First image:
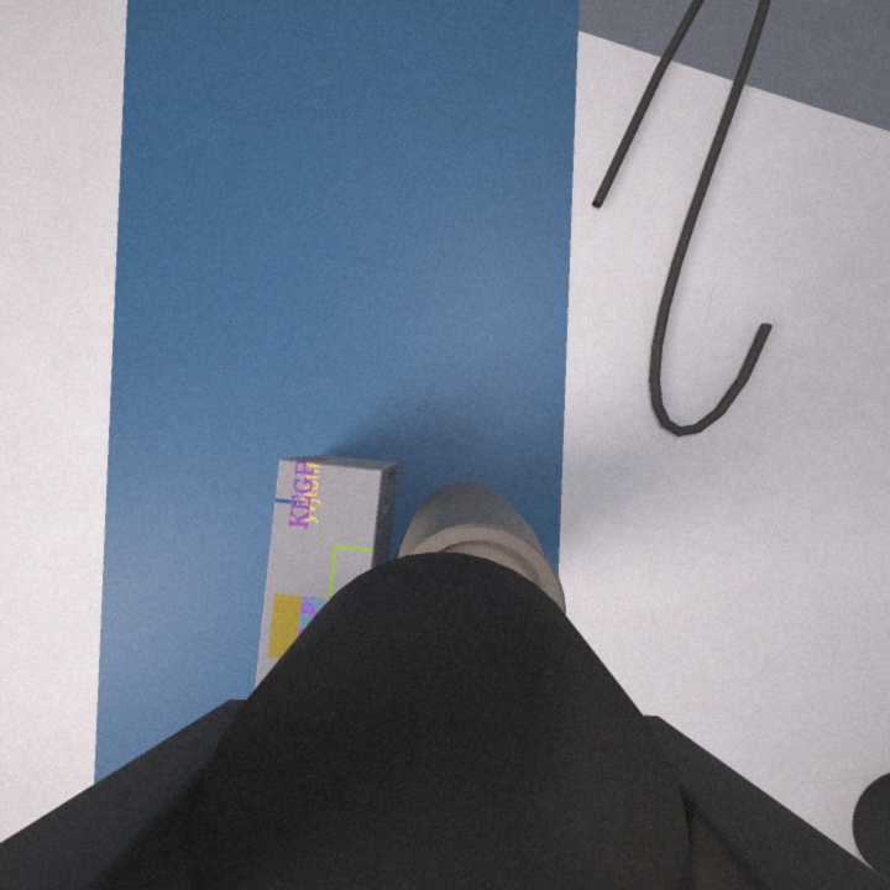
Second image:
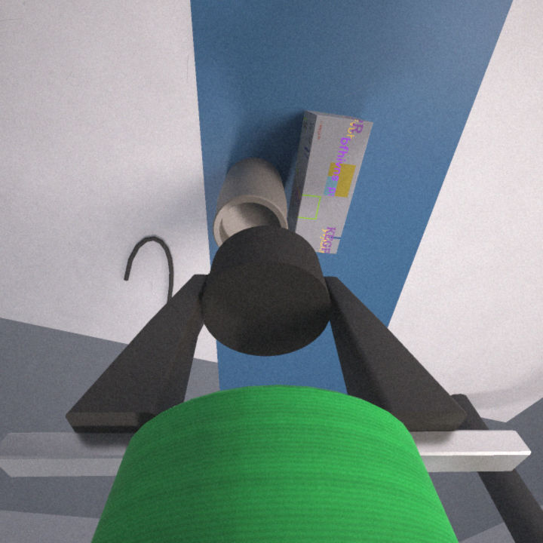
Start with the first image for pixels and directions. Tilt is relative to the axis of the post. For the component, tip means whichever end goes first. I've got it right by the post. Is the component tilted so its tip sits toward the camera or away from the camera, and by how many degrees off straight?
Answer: Tip away from the camera, 2°

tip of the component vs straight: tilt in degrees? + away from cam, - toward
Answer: +2°

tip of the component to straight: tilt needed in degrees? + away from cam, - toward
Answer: -2°

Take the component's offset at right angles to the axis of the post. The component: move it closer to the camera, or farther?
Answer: Farther

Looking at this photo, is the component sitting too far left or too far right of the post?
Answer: It's sitting too far left.
